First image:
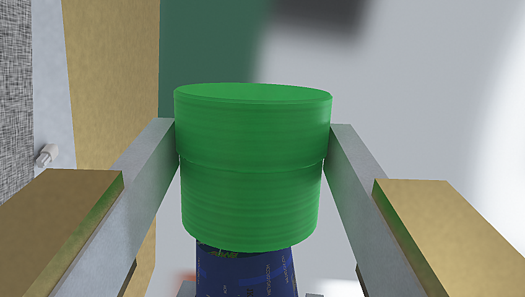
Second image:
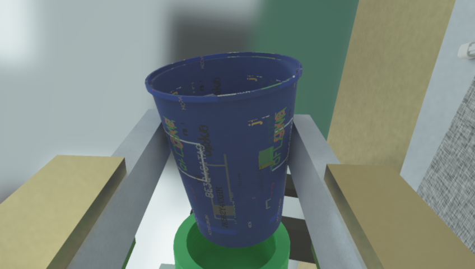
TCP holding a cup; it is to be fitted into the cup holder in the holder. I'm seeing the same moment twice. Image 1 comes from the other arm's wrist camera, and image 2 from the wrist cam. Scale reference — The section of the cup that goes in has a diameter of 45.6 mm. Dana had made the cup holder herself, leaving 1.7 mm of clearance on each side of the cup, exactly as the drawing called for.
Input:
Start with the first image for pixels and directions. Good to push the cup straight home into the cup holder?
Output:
No. Swing the cup's rear end 5° left and 3° away from the camera, pivoting on its tip. Shift the cup 3.4 mm right and 4.7 mm toward the camera. Then slide it straight in.
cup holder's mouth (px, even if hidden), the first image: (250, 214)
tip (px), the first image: (242, 232)
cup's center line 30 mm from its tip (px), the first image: (246, 285)
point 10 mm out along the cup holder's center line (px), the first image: (249, 233)
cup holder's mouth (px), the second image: (231, 237)
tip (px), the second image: (239, 214)
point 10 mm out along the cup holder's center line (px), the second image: (231, 223)
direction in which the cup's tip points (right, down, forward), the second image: [0.08, 0.88, 0.46]
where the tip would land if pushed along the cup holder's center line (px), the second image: (238, 231)
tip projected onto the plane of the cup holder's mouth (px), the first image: (243, 209)
